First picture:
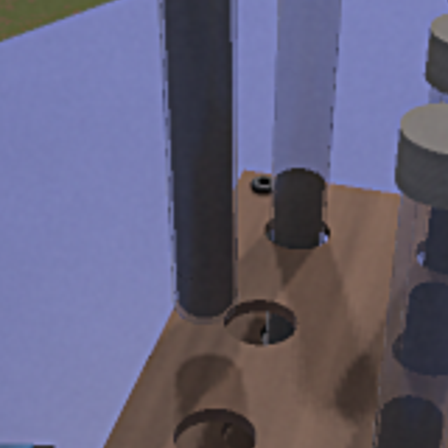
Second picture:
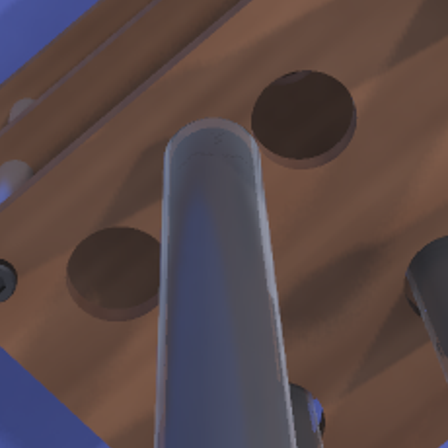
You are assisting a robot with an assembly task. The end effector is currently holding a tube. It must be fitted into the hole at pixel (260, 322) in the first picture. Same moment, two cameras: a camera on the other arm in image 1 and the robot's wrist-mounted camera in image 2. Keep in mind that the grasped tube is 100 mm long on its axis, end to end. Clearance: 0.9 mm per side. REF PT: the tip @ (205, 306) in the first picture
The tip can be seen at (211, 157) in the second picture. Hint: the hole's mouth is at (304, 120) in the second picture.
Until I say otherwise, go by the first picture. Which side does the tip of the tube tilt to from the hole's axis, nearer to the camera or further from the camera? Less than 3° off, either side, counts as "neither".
neither
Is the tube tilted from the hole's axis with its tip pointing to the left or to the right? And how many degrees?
1° right
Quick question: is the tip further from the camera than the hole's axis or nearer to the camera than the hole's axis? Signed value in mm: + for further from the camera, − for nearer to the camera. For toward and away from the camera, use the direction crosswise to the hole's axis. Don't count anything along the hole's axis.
-6.4
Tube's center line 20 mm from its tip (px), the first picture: (202, 199)
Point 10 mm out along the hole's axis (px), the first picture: (262, 272)
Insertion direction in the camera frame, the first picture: [-0.05, 0.80, 0.59]
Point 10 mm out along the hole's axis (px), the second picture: (316, 160)
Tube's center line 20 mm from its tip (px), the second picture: (216, 260)
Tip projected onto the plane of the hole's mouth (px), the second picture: (207, 125)
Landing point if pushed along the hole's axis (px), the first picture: (205, 346)
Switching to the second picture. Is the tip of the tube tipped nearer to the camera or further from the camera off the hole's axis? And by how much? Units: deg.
0°
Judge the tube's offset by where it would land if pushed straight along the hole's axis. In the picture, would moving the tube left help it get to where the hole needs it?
No
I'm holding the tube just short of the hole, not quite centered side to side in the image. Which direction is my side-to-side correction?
Rightward.
